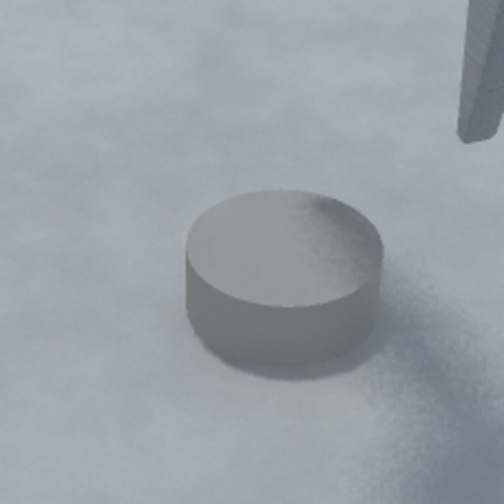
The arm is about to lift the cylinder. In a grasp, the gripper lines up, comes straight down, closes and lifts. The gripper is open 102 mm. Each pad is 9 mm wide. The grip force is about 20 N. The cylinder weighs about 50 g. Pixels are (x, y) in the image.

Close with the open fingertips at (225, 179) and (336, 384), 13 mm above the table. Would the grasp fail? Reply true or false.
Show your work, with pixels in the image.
Way in: clear.
The fingers overlap it by 9 mm from their tips.
Width at the pads: 56 mm
Once gripped, the pads press on it head-on.
Weight: about 50 g
Center of mass: (283, 275), 2 mm horizontally from the middle of where it's gripped
The pads can hold that.
Answer: false
